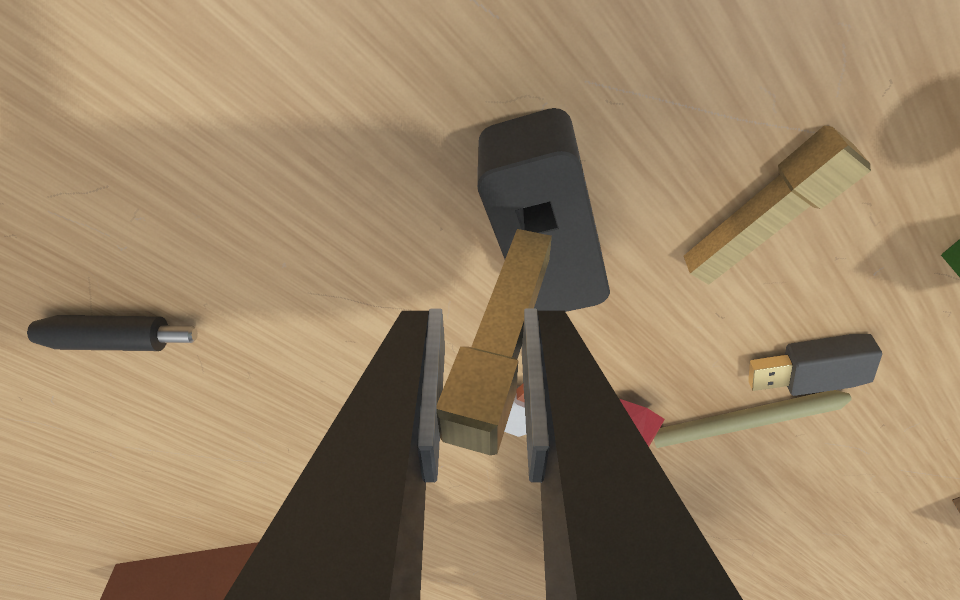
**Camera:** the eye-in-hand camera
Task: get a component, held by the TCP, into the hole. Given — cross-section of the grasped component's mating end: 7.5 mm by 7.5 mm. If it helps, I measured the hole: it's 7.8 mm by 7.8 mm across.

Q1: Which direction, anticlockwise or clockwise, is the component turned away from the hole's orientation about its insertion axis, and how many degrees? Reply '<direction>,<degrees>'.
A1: clockwise,18
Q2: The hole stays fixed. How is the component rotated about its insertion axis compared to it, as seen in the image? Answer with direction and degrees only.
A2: clockwise 18 degrees
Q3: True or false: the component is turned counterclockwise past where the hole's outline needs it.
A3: False
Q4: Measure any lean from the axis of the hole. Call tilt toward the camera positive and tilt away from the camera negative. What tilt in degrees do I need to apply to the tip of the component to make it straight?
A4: -3°
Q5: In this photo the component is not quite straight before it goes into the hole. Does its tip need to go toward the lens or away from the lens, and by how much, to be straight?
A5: Away from the lens, 3°
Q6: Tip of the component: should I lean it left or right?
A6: Left.
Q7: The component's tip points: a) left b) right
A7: b
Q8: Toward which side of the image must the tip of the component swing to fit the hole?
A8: Left
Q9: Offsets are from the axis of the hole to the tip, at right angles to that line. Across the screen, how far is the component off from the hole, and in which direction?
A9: 1 mm to the left
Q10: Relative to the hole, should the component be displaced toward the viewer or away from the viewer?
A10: Away from the viewer
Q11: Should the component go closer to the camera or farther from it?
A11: Farther
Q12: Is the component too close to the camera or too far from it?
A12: Too close
